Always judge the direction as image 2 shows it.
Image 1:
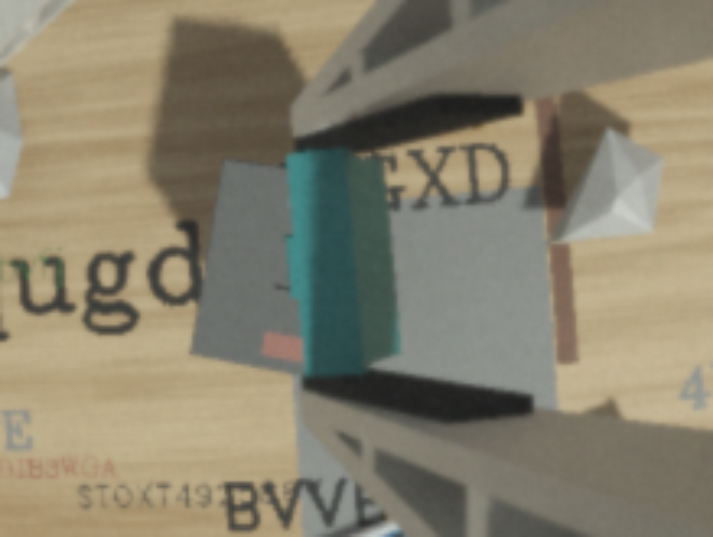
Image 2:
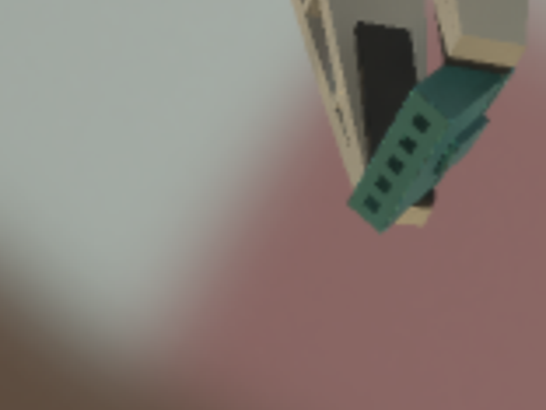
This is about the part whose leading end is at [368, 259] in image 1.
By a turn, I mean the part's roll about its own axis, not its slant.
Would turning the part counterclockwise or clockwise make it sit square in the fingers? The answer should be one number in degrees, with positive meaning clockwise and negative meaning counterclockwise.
-3
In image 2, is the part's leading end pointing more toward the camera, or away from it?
toward
